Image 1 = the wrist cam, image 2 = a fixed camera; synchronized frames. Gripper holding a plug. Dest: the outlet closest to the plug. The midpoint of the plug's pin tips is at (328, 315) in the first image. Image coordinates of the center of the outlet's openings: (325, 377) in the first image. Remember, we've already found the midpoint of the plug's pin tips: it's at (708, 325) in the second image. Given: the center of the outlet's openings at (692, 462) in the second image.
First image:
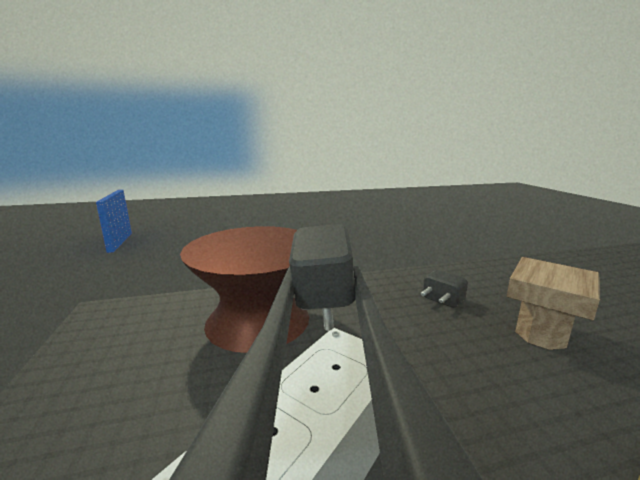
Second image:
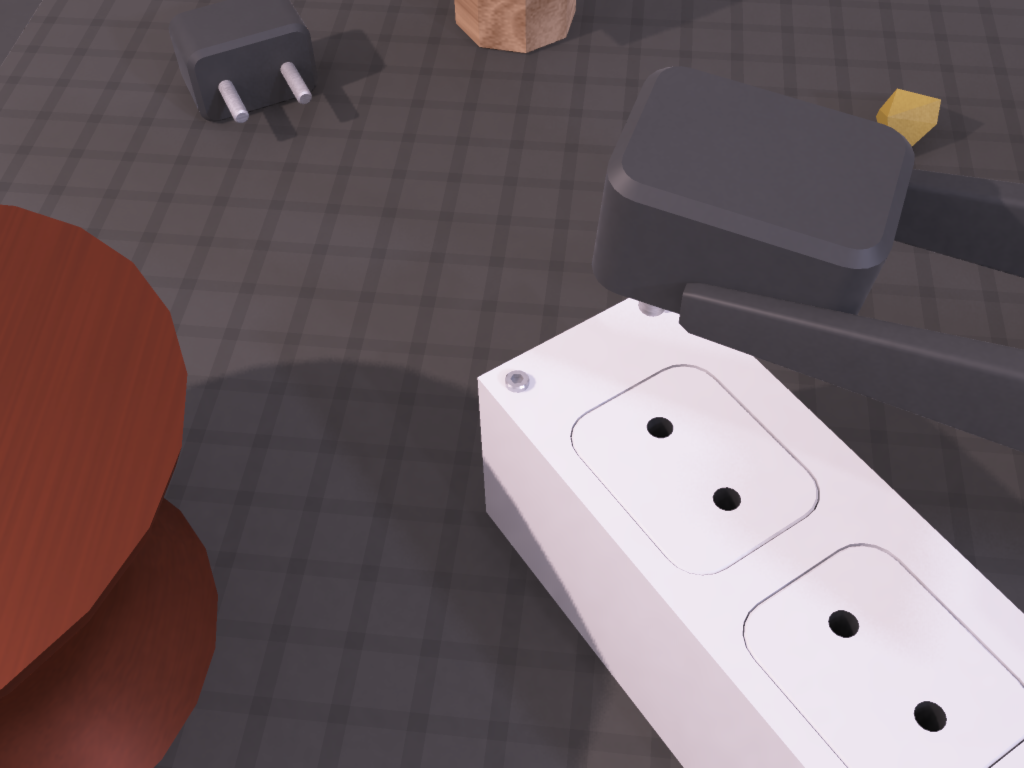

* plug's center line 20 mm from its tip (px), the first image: (324, 279)
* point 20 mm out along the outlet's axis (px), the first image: (325, 344)
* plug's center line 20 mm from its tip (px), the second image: (734, 248)
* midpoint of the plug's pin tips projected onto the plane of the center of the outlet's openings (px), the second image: (686, 454)
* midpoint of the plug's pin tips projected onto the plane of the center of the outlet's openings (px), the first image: (328, 375)
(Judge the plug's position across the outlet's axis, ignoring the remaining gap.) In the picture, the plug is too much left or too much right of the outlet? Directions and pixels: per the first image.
Too much right
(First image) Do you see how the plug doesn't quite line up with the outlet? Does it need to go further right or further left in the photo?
It needs to go further left.
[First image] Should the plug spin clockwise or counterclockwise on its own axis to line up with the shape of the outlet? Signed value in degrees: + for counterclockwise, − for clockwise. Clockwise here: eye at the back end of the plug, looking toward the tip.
-35.6
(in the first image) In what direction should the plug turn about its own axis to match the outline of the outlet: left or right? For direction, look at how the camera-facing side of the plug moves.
left
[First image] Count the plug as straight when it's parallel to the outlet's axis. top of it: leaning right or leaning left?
left
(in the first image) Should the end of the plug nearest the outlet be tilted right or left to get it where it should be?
left
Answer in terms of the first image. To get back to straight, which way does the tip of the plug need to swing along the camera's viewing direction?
Toward the camera
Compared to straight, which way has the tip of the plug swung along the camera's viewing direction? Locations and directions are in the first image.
Away from the camera
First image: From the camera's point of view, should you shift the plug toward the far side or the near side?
The near side
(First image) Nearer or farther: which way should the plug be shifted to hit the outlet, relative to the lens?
Nearer
